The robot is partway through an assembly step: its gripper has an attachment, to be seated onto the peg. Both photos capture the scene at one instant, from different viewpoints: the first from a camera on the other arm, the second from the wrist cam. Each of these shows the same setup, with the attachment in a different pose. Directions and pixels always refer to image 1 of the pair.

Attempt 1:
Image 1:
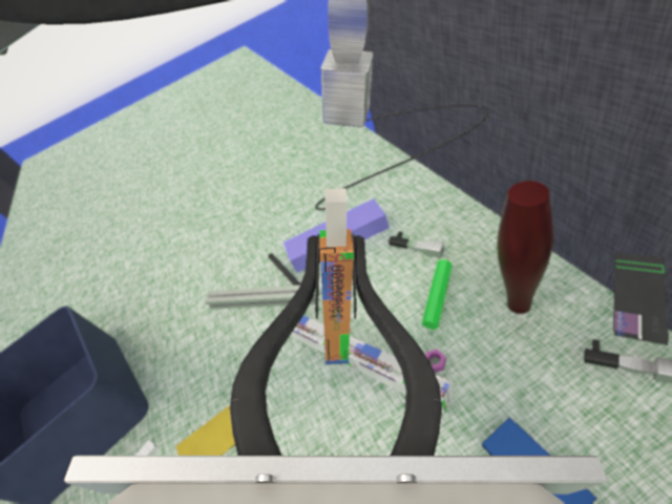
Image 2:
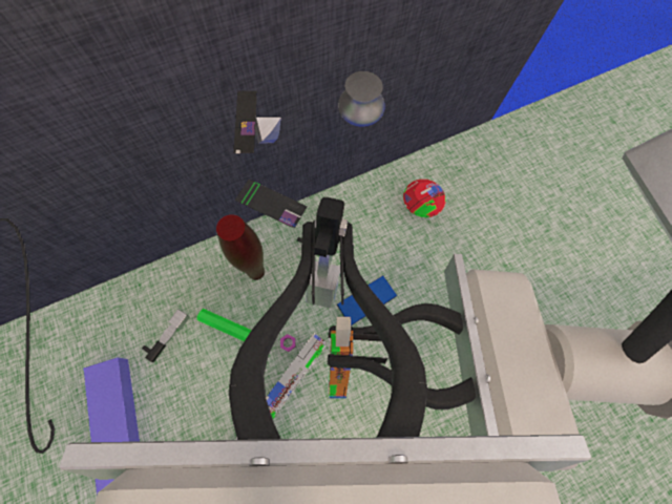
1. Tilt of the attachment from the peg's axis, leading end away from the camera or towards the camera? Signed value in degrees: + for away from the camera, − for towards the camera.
3.2

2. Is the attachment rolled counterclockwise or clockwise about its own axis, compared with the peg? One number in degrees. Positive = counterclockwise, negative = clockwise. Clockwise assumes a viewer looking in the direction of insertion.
-13.0
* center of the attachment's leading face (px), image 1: (346, 114)
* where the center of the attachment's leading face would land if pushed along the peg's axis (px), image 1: (345, 174)
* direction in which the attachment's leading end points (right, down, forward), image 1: [0.00, 0.63, 0.77]

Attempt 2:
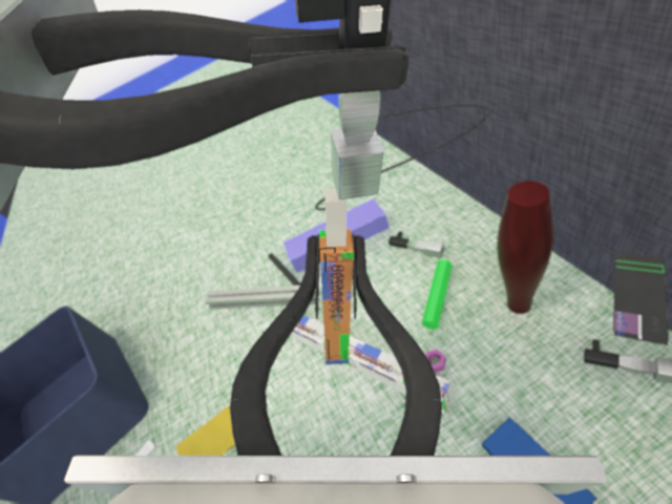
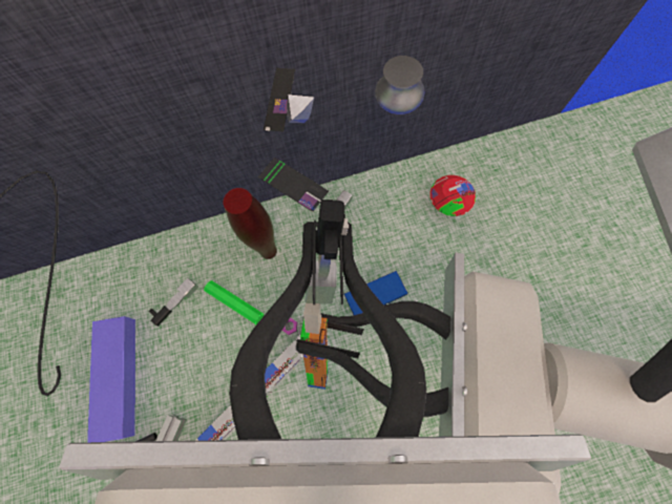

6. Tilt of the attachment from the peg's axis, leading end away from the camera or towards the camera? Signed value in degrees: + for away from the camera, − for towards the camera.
6.1

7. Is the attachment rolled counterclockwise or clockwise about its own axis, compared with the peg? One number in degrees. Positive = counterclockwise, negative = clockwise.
9.2
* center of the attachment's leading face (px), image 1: (354, 183)
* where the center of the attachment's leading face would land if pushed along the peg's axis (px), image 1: (353, 199)
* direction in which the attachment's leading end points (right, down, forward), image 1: [0.00, 0.59, 0.80]

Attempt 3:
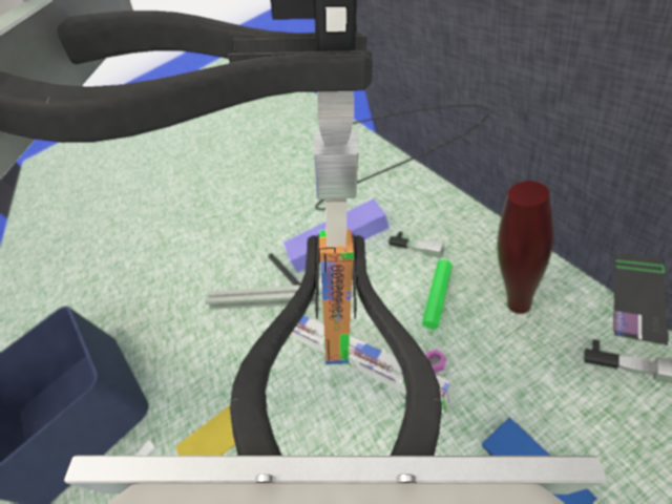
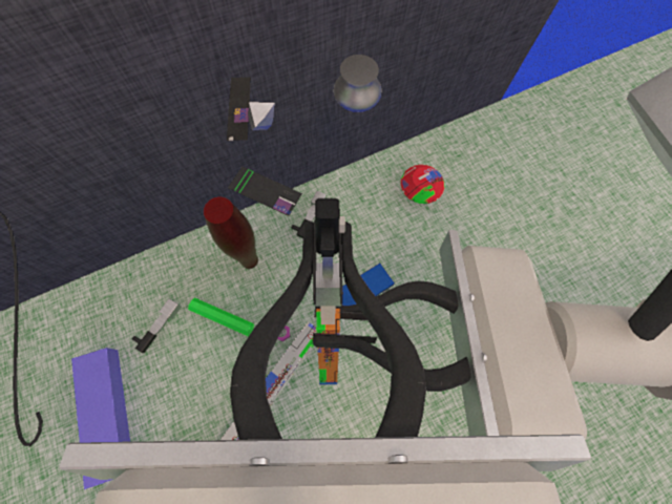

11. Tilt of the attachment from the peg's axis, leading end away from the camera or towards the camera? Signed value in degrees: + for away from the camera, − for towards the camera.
0.0

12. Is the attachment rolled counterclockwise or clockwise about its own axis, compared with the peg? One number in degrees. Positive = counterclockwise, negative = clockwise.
0.0
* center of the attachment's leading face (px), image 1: (335, 187)
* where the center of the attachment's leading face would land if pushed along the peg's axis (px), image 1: (335, 195)
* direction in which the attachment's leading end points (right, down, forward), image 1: [0.00, 0.68, 0.74]

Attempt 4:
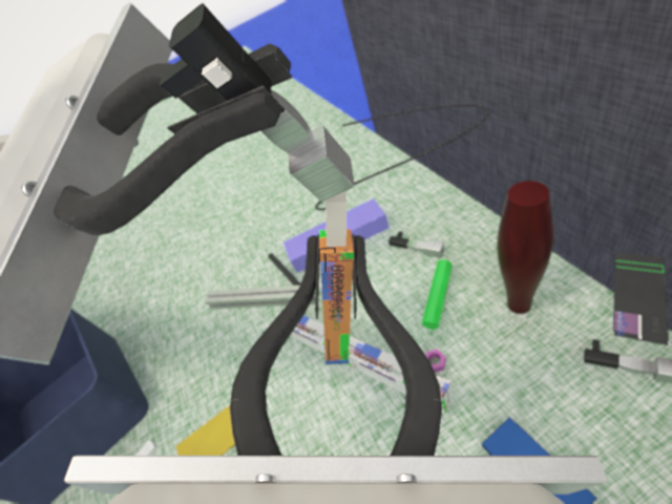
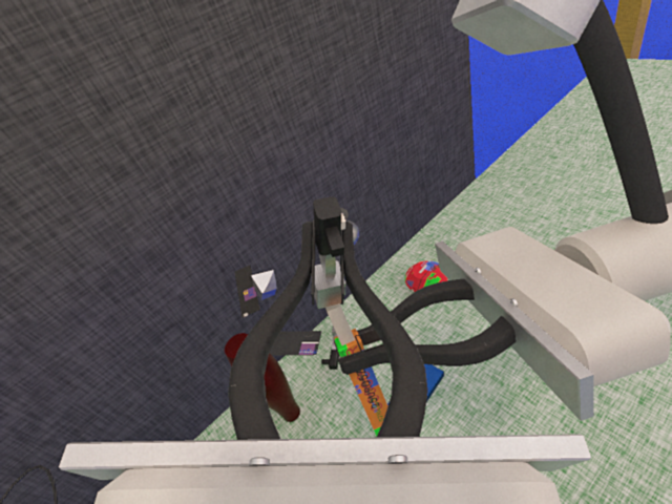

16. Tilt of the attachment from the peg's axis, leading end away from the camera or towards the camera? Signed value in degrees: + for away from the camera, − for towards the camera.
15.6

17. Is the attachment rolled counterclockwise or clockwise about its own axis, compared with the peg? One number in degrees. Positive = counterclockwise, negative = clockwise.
-0.8
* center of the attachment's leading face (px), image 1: (335, 179)
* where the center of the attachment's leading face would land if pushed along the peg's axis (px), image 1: (335, 195)
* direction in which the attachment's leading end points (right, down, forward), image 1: [0.51, 0.39, 0.77]

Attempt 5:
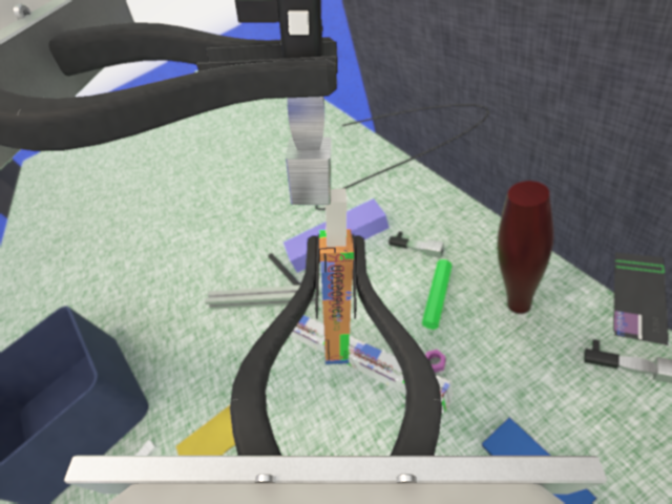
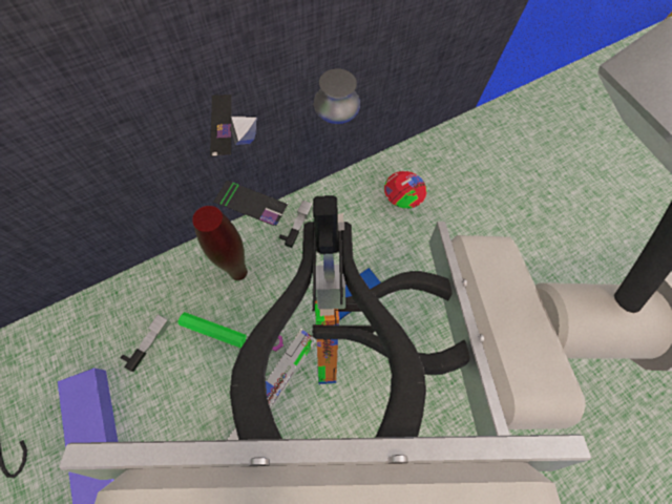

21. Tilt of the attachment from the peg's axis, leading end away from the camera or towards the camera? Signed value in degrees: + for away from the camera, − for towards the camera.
-2.6

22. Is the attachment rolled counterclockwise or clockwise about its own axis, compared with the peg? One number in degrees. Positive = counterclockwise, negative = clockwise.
-3.8
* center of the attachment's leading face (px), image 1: (311, 193)
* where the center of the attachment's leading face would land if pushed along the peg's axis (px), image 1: (312, 199)
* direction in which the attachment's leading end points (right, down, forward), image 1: [0.01, 0.71, 0.71]
